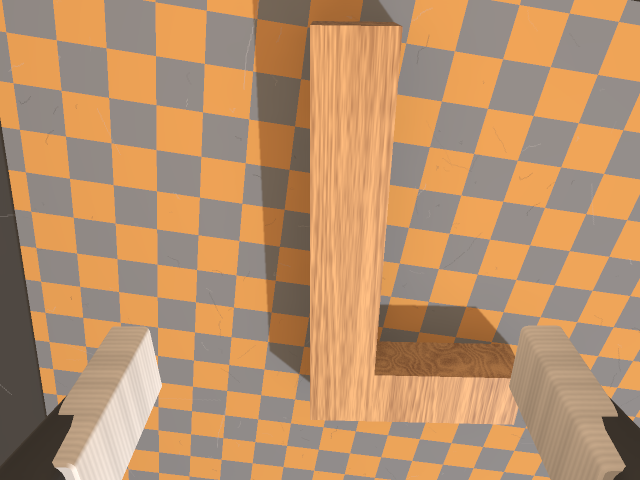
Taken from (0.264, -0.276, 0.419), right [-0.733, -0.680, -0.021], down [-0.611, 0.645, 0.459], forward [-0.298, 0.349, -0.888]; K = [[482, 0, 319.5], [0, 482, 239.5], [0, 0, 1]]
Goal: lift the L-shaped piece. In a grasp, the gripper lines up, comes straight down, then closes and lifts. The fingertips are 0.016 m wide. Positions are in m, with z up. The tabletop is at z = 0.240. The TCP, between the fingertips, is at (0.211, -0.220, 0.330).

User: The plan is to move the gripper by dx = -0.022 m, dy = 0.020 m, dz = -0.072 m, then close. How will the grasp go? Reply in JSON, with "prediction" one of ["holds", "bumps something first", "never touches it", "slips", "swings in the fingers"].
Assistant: {"prediction": "holds"}
